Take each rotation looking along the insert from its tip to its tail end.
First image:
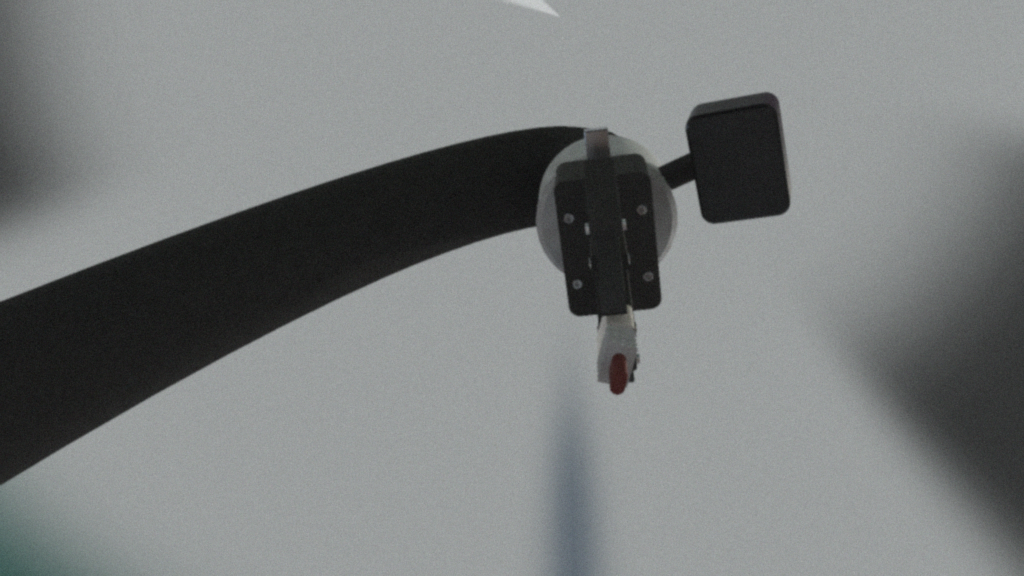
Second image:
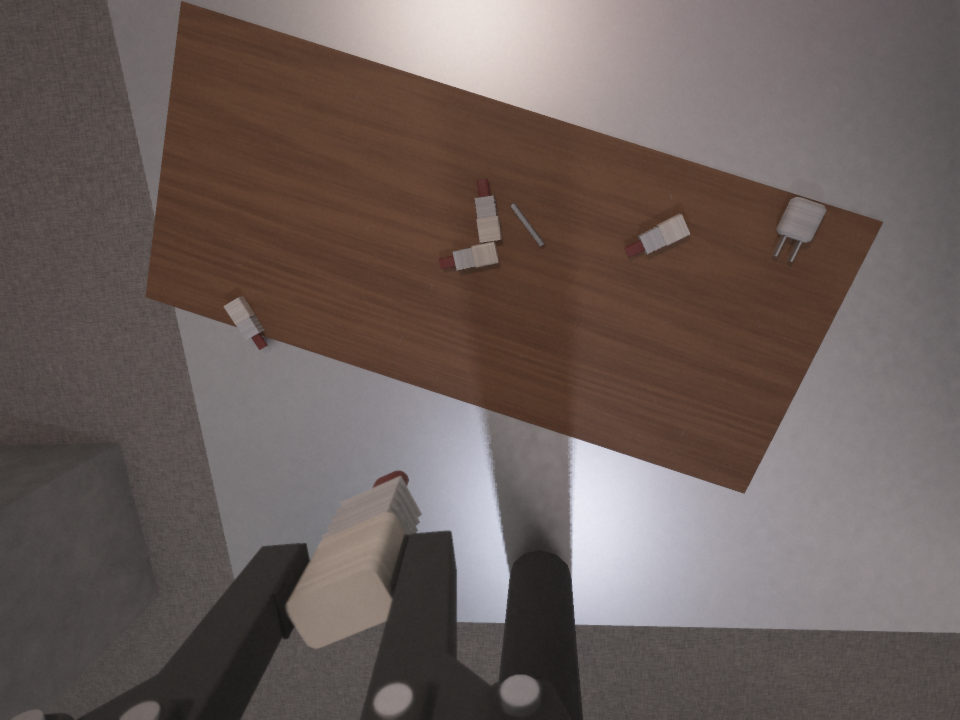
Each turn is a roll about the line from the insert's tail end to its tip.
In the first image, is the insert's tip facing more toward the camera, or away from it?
Toward
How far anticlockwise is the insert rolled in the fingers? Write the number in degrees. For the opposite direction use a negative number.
-19
